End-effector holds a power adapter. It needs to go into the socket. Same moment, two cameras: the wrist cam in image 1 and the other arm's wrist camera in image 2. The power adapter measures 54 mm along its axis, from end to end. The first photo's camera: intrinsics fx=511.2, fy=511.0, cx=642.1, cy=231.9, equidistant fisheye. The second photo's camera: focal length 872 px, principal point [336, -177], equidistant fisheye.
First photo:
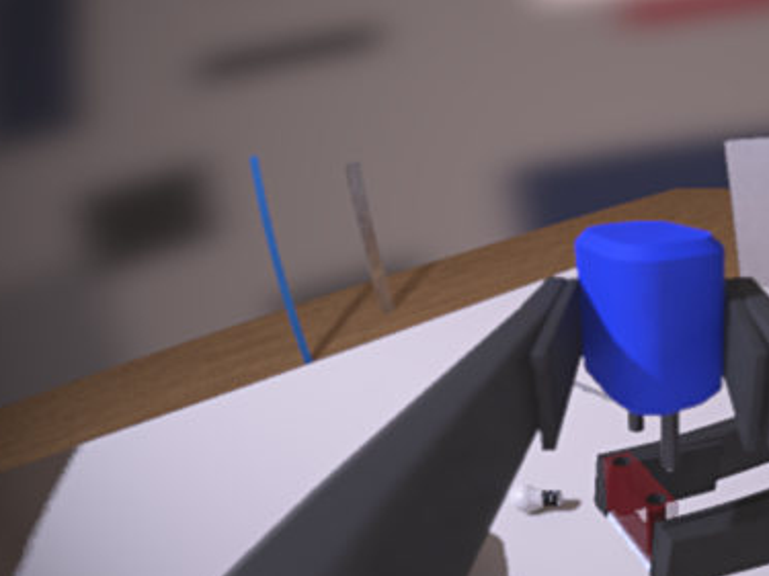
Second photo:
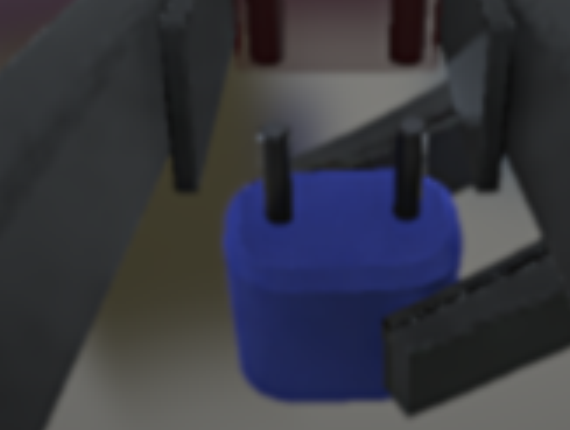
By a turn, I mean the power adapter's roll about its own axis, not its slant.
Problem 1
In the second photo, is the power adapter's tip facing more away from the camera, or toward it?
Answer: Toward

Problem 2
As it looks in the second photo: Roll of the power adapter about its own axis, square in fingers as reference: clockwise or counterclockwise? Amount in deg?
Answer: Clockwise, 26 degrees

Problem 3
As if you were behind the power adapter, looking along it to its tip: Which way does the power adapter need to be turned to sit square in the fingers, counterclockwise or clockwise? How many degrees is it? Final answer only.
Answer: Clockwise, 26 degrees

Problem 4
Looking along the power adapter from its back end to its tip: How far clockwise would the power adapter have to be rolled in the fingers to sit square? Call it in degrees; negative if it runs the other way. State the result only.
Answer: 26

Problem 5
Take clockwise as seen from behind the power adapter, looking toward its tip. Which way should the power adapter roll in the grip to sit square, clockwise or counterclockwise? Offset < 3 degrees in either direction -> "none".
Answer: Clockwise
